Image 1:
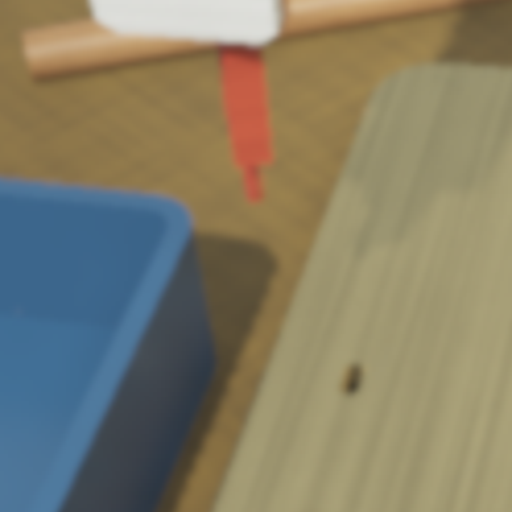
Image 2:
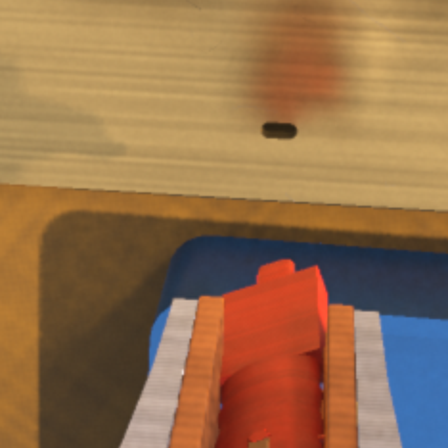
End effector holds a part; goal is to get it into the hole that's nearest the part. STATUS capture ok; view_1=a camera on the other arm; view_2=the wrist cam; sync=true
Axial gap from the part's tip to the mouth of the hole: 24.4 mm

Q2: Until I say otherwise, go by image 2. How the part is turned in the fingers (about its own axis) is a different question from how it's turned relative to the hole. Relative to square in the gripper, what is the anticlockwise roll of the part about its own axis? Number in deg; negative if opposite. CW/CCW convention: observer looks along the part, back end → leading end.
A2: 22
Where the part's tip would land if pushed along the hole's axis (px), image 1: (281, 377)
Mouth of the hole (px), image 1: (351, 379)

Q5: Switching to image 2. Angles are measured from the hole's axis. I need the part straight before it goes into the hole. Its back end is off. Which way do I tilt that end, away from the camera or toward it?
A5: Away from the camera.

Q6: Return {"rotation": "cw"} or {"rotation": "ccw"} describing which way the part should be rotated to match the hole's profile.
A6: {"rotation": "cw"}

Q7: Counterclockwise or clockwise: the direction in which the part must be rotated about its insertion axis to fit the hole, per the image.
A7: clockwise
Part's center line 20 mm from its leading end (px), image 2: (272, 349)
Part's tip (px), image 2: (276, 268)
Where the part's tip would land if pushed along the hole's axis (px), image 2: (283, 187)
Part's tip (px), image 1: (253, 190)

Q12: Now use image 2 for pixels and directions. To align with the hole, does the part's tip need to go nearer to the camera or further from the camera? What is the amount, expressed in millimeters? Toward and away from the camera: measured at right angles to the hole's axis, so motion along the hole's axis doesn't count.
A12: Nearer, 7.3 mm

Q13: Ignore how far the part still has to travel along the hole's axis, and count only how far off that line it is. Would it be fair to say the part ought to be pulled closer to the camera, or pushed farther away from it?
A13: pulled
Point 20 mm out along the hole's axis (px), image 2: (272, 189)
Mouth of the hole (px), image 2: (279, 130)
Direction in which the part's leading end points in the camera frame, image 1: [0.01, 0.67, 0.74]

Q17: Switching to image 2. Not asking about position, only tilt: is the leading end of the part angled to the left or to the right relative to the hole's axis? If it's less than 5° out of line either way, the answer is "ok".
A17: ok
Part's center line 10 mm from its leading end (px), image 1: (244, 104)

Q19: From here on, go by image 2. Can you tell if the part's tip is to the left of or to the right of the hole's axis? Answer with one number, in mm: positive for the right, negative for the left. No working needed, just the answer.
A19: 1.2

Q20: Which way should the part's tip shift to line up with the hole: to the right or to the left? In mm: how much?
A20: Left, 1.2 mm

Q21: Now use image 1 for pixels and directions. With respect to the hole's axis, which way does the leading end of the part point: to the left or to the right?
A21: Left
